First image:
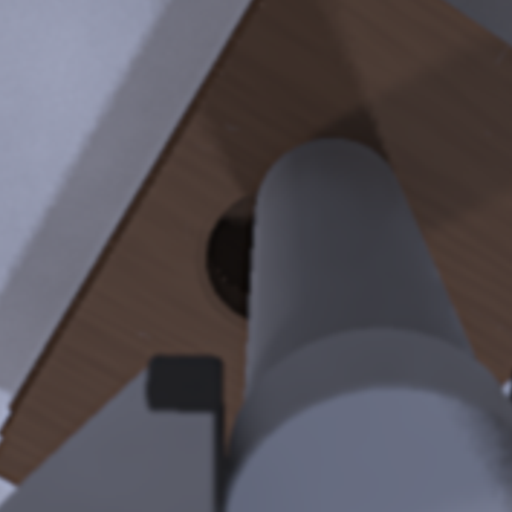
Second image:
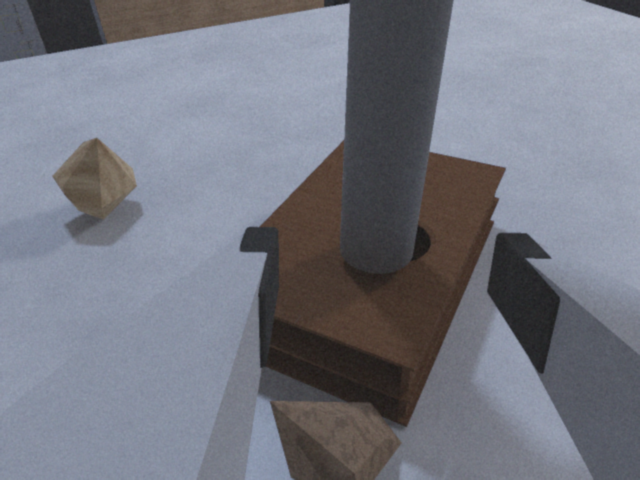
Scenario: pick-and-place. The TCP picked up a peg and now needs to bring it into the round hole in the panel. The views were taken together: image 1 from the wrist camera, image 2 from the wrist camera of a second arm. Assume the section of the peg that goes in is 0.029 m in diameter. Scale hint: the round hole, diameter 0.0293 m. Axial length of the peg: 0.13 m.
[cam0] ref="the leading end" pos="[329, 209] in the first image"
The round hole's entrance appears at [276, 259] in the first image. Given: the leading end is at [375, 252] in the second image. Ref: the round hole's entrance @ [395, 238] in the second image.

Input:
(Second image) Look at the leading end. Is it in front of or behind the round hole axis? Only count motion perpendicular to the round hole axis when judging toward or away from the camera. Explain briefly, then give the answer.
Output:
The second image: leading end at [375, 252], round hole at [395, 238]
The first image: leading end at [329, 209], round hole at [276, 259]
Let g be the gap along the axis, d the offset away from the second image's camera, and s the offset to the right in the second image
s ≈ -7.8 mm
In the second image it looks -6.1 mm out along the axis: 0.77 g + 0.63 d + 0.01 s = -6.1
In the first image it looks -7.9 mm out along the axis: 0.29 g + 0.89 d - 0.36 s = -7.9
Solving: g = 2.8 mm, d = -12.9 mm
=> in front

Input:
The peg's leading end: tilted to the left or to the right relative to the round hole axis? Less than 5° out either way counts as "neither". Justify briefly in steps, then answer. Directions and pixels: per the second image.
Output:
Leading end at [375, 252]
50 mm back along its center line: [387, 140]
If it were straight, that would be at [379, 140]
The difference has a component of 7.1 px to the right
At about 2.99 px/mm, that's 7.1 / 2.99 = 2.4 mm
Its rear end leans asin(2.4 / 50) = 3° that way, so its leading end points to the left
=> neither

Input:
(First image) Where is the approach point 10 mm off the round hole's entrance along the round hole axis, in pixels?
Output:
[278, 274]

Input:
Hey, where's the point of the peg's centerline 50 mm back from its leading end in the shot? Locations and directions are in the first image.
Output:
[342, 285]

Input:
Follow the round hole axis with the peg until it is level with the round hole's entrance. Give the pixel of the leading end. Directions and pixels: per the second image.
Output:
[375, 257]

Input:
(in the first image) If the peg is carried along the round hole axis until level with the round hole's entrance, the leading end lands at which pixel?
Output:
[327, 206]
